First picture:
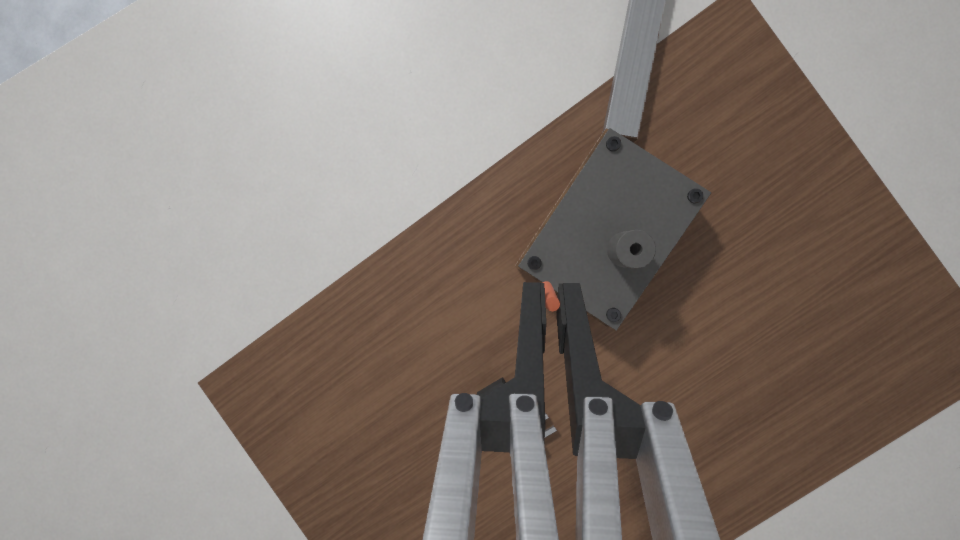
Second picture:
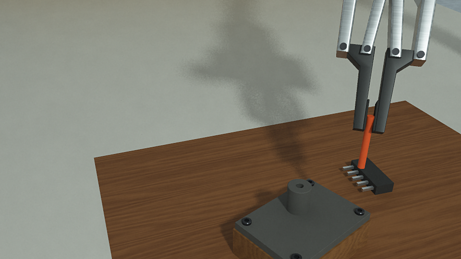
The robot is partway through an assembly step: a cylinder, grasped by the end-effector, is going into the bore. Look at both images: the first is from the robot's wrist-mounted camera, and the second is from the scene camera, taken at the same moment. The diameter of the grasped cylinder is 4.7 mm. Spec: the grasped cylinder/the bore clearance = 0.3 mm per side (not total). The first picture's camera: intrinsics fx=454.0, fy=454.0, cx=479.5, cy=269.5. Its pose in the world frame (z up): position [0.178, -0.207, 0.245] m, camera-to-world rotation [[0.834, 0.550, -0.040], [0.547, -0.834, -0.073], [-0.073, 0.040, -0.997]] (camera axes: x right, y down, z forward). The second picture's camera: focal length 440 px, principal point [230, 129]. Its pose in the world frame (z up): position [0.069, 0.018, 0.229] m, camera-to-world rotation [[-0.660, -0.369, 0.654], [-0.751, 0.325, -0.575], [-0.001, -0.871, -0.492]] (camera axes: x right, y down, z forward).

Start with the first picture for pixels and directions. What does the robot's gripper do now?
Swing the cylinder's back end 3.9° toward the top of the picture, pivoting on its tip. Shift the cylinder 38.5 mm to the right and 15.3 mm toward the top of the picture. Then guide it straight in.
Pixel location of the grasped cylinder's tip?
[546, 287]
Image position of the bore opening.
[636, 249]
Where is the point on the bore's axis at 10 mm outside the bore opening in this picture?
[642, 249]
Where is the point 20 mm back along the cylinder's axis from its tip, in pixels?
[549, 295]
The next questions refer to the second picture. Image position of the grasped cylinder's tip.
[361, 167]
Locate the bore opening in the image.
[299, 185]
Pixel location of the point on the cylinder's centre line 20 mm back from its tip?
[366, 140]
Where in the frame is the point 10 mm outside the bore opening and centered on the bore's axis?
[300, 173]
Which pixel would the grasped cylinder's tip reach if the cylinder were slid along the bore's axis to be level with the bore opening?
[358, 181]
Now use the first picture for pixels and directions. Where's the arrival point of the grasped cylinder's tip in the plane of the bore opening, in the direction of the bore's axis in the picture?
[544, 284]
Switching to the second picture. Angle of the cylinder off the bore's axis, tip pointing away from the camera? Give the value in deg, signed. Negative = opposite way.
-3.9
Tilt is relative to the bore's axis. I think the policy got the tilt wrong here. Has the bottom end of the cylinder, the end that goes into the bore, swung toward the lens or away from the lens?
toward
